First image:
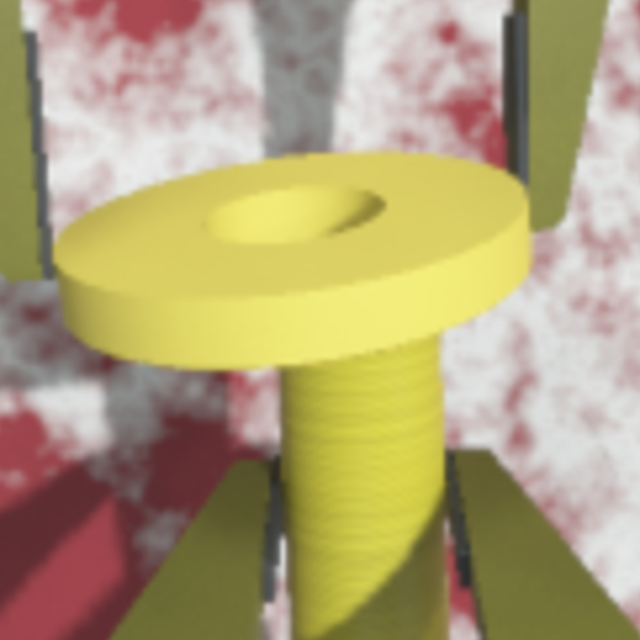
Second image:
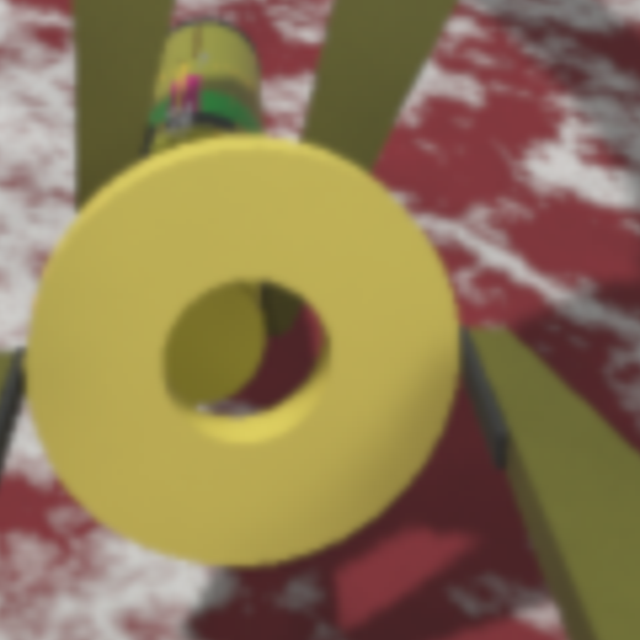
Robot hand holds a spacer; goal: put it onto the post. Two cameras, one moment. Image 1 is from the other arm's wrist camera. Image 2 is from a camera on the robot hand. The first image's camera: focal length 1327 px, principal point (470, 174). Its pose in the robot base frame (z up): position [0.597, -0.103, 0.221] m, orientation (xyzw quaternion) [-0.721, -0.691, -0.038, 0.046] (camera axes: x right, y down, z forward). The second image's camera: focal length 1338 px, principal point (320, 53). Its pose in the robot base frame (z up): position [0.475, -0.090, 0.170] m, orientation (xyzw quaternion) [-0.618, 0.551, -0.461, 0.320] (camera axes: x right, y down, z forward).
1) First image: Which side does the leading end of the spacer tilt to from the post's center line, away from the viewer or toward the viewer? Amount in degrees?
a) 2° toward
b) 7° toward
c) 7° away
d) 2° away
c

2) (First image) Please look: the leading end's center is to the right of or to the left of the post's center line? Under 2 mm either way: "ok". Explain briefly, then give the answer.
Leading end at (301, 274), post at (357, 305)
Gap along the axis ≈ 4.3 mm
Pushed straight on, it lands at (303, 315)
Its miss has a component of 54.4 px to the left
Scale that way ≈ 9.44 px/mm
Offset = 54.4 / 9.44 = 5.8 mm
So: left

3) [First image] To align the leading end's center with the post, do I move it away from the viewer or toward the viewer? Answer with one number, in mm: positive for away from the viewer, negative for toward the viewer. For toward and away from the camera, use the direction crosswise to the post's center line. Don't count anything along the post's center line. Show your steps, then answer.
The first image: leading end at (301, 274), post at (357, 305)
The second image: leading end at (241, 340), post at (188, 338)
Let g be the gap along the axis, d the offset away from the first image's camera, and s the offset to the right in the first image
s ≈ -5.8 mm
In the first image it looks 3.4 mm out along the axis: 0.97 g + 0.24 d + 0.01 s = 3.4
In the second image it looks -0.1 mm out along the axis: 0.44 g + 0.89 d - 0.12 s = -0.1
Solving: g = 4.3 mm, d = -3.0 mm
So: 3.0

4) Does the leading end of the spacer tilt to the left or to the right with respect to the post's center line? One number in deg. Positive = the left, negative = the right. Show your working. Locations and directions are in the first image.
Leading end at (301, 274)
10 mm back along its center line: (290, 183)
If it were straight, that would be at (297, 180)
The difference has a component of 6.5 px to the left
At about 9.78 px/mm, that's 6.5 / 9.78 = 0.7 mm
Its rear end leans asin(0.7 / 10) = 4° that way, so its leading end points to the right
So: -4
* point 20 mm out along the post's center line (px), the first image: (350, 121)
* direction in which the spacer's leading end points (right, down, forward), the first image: [0.08, 0.96, 0.27]
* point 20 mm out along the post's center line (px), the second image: (183, 423)
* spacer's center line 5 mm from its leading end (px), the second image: (246, 355)
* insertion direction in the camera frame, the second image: [-0.07, -0.24, 0.97]
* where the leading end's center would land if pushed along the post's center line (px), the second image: (241, 323)
